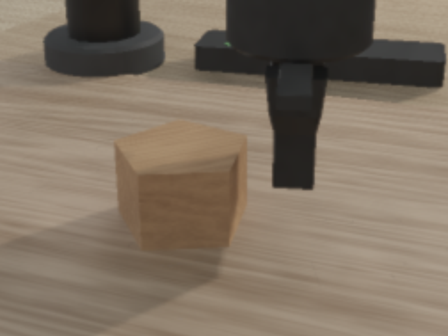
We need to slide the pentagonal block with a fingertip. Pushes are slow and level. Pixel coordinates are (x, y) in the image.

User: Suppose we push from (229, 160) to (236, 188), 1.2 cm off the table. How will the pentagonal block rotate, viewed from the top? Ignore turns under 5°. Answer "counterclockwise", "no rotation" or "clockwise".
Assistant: clockwise
